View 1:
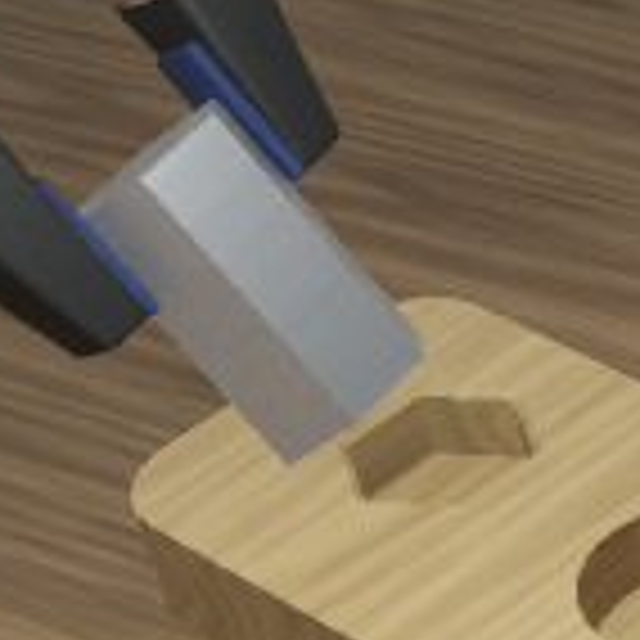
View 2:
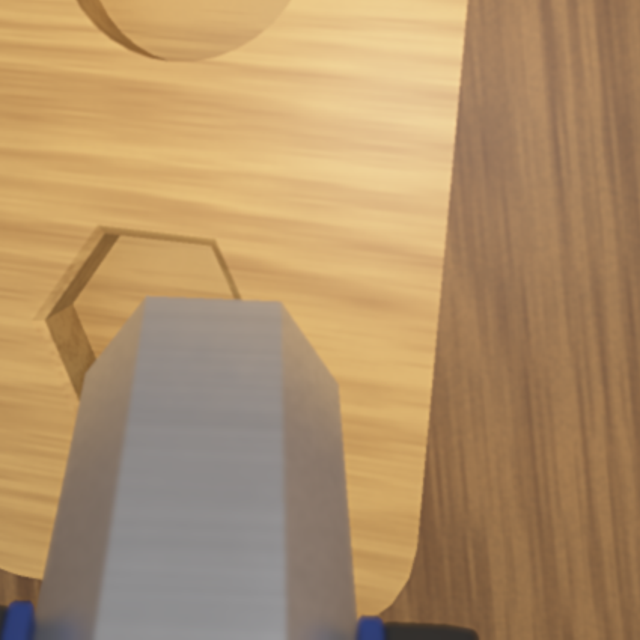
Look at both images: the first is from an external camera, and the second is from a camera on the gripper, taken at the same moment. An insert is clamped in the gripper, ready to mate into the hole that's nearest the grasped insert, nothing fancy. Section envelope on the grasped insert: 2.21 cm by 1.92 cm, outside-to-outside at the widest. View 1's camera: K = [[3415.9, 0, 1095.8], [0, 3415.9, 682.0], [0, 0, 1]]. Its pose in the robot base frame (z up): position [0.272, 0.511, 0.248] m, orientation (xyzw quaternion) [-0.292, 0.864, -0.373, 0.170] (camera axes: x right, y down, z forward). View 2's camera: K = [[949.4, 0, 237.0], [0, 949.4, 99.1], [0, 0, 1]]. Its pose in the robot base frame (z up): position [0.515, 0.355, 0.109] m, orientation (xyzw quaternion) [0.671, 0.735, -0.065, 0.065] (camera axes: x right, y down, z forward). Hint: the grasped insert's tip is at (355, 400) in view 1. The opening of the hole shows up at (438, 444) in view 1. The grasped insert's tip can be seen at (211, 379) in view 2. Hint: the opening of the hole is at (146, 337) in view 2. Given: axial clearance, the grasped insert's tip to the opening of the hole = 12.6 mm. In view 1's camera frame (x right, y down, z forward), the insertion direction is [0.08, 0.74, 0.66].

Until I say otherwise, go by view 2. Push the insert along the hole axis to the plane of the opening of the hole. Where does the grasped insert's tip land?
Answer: (238, 343)
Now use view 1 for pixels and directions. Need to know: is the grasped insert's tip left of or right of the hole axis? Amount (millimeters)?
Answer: 8 mm left
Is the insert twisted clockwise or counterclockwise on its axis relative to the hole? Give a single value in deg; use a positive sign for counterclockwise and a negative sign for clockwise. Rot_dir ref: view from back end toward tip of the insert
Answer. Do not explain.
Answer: 0.0
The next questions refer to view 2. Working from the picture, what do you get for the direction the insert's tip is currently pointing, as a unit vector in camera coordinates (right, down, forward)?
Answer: [0.03, -0.54, 0.84]
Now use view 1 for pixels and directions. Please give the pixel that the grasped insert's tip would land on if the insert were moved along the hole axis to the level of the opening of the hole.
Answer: (380, 489)
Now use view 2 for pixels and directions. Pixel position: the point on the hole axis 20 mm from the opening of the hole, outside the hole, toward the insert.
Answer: (78, 395)
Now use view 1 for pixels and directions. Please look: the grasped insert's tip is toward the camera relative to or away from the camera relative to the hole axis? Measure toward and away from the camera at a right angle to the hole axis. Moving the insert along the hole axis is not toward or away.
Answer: Toward
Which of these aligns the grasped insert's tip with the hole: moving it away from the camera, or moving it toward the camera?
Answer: Away
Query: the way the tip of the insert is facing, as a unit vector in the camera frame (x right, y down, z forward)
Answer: [0.58, 0.72, 0.38]
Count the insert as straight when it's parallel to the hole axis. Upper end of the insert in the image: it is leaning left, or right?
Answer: left
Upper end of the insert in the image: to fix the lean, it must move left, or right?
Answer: right
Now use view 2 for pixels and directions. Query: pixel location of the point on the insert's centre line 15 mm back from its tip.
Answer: (201, 537)
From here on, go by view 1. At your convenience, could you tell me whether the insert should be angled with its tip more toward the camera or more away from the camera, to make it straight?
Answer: Away
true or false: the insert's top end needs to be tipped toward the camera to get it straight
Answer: true
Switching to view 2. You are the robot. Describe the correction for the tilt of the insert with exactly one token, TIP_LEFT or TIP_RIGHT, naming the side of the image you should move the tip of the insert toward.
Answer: TIP_RIGHT
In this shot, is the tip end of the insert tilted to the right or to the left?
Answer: It's tilted to the left.
